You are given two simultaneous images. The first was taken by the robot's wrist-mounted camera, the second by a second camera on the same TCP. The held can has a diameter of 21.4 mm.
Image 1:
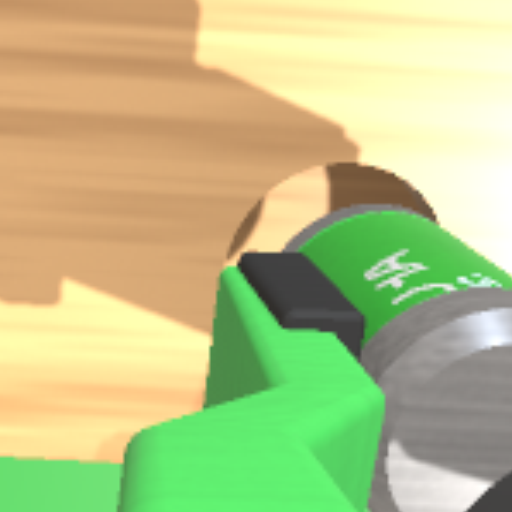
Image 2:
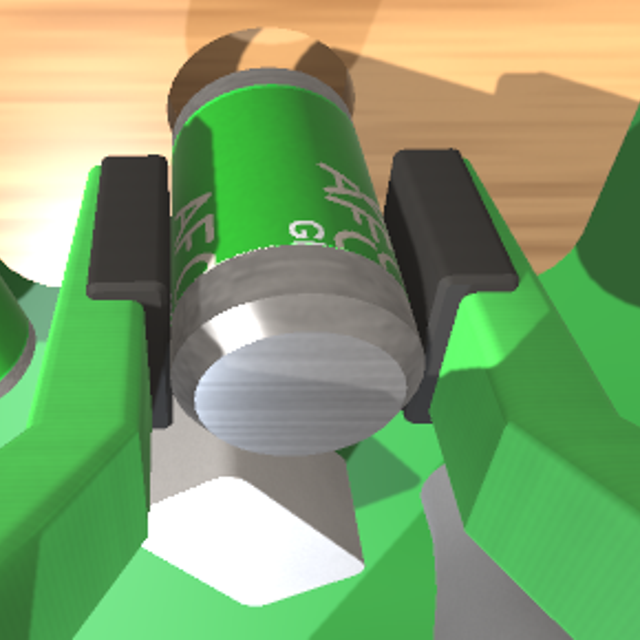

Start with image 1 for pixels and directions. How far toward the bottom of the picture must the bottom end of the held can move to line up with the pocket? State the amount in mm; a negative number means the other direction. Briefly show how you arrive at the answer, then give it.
Leading end at [355, 300], pocket at [334, 273]
Gap along the axis ≈ 6.2 mm
Pushed straight in, it lands at [337, 282]
Its miss has a component of 8.9 px toward the bottom of the picture
Scale that way ≈ 8.95 px/mm
Offset = 8.9 / 8.95 = 1.0 mm
Final answer: -1.0
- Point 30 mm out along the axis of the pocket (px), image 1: [438, 379]
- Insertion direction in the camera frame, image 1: [-0.02, -0.38, 0.92]
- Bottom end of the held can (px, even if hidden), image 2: [260, 132]
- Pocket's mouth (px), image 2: [260, 108]
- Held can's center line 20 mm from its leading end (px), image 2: [279, 257]
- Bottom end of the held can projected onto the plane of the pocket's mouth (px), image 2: [256, 102]
